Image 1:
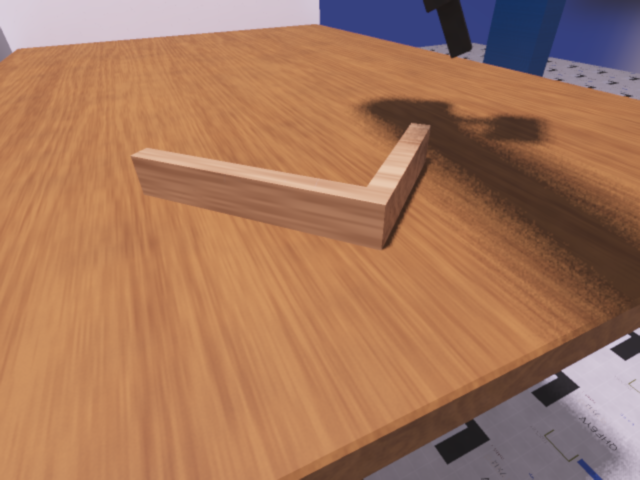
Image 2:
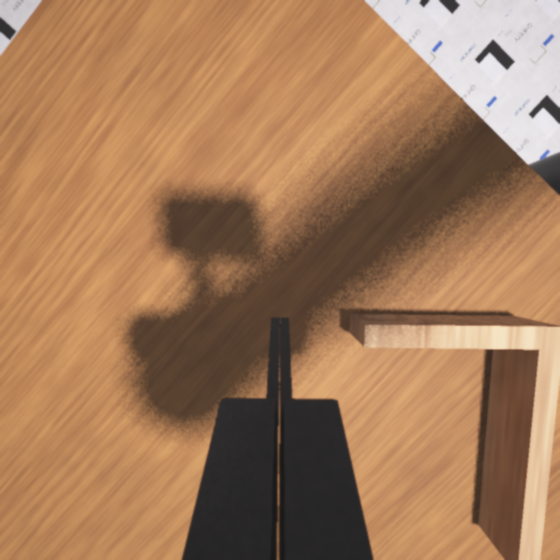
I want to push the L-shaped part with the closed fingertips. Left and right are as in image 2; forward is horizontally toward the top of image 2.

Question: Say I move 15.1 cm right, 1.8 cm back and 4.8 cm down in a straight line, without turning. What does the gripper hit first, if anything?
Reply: The L-shaped part
